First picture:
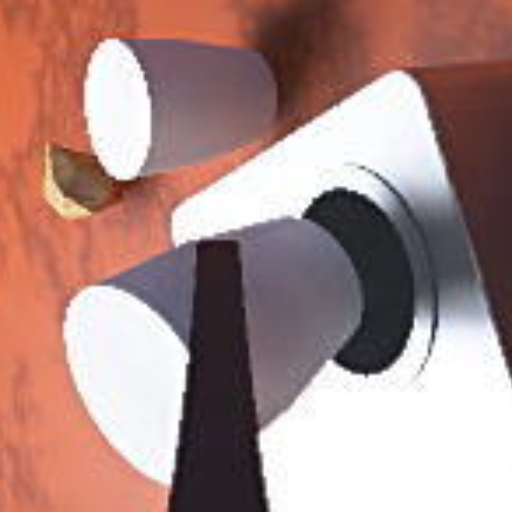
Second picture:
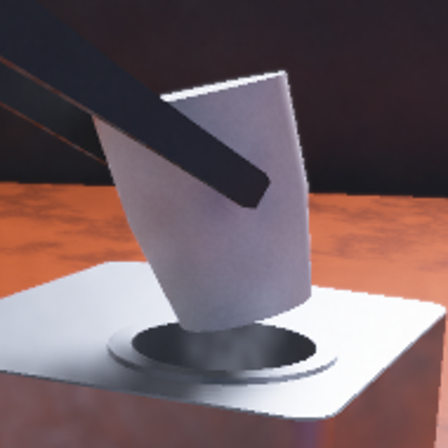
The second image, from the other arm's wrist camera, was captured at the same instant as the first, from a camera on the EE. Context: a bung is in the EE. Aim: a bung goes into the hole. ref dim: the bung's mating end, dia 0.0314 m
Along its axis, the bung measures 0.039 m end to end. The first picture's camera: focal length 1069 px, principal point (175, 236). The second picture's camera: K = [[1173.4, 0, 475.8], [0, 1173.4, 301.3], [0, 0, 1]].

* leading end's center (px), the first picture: (305, 280)
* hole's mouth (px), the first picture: (348, 282)
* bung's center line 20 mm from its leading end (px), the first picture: (225, 332)
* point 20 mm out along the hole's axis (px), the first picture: (251, 303)
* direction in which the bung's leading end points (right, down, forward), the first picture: [0.71, -0.38, 0.59]
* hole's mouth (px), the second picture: (225, 343)
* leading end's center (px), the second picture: (247, 309)
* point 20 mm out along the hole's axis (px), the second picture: (230, 233)
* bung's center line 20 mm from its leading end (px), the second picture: (218, 201)
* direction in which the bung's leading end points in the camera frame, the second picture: [0.20, 0.95, 0.25]
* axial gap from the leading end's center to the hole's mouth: 5.8 mm
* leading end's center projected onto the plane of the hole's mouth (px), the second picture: (245, 340)
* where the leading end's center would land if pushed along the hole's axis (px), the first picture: (332, 274)

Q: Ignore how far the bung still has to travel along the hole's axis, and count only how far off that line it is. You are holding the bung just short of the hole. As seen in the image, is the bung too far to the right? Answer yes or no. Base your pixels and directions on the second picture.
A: Yes

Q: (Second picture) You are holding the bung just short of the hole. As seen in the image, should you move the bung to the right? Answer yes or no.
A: No

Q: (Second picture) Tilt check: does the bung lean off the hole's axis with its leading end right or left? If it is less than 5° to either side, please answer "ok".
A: right

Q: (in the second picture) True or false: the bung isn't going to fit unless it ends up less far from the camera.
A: True

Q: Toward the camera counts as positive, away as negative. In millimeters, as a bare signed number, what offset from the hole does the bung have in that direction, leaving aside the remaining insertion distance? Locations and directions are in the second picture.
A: -2.5

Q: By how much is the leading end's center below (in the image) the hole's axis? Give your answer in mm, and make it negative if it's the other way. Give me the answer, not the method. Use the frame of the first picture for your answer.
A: -1.9

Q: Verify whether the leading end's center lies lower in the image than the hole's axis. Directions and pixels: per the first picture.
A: no
